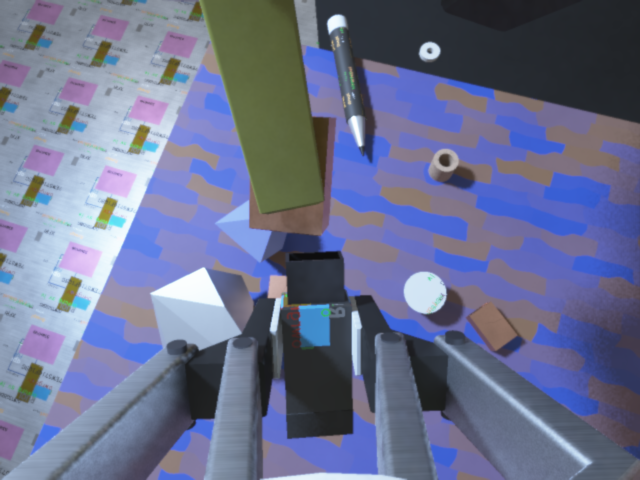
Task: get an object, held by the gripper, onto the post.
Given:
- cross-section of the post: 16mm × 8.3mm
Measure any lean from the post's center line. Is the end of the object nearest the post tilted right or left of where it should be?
left
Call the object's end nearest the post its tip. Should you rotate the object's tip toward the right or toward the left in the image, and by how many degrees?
Toward the right, 5°
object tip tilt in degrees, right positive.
-5
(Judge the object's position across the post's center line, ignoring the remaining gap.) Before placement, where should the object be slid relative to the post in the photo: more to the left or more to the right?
It should be slid more to the right.
